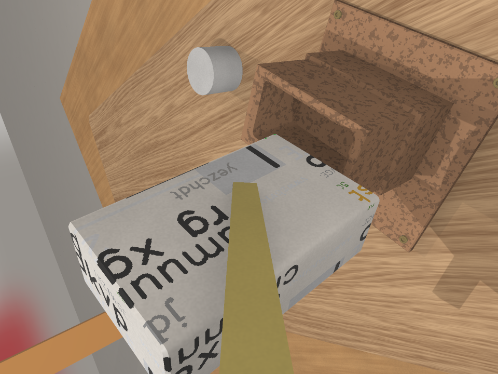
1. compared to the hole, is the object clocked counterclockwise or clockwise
counterclockwise
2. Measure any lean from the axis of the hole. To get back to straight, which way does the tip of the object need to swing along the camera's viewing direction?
Away from the camera
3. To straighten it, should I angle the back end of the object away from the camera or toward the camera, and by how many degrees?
Toward the camera, 4 degrees
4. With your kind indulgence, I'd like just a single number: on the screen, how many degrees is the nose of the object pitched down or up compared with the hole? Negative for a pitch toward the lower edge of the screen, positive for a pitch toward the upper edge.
+6°
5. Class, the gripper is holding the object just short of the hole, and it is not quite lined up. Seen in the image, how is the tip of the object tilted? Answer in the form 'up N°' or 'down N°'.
up 6°
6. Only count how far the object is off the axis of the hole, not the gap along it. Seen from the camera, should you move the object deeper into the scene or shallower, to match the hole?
Deeper
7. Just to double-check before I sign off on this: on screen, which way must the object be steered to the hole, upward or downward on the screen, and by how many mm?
Upward, 22.4 mm
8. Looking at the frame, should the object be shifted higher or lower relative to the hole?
Higher
